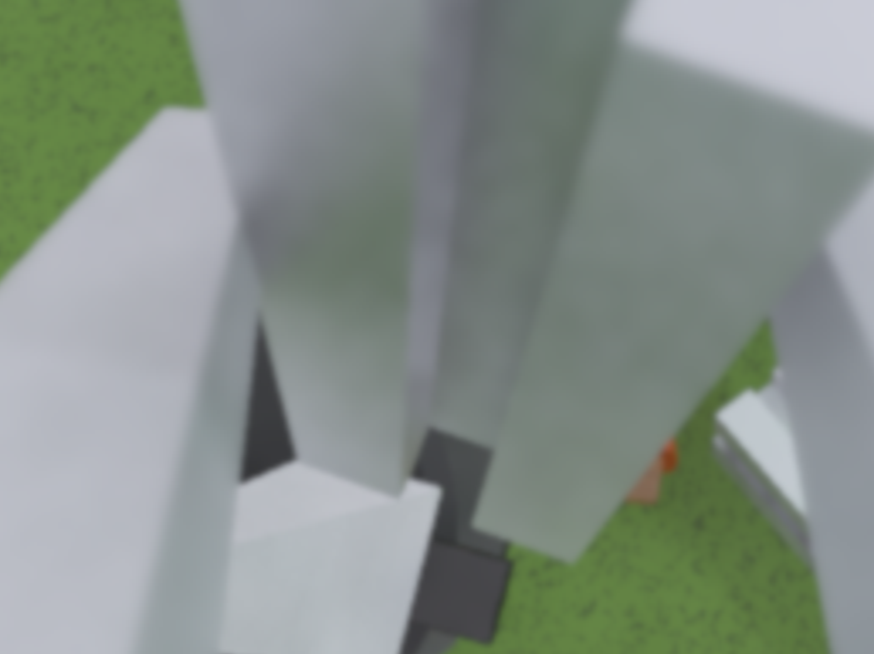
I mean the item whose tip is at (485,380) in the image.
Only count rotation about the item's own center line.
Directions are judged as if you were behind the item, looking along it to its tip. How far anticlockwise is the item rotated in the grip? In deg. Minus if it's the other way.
-19
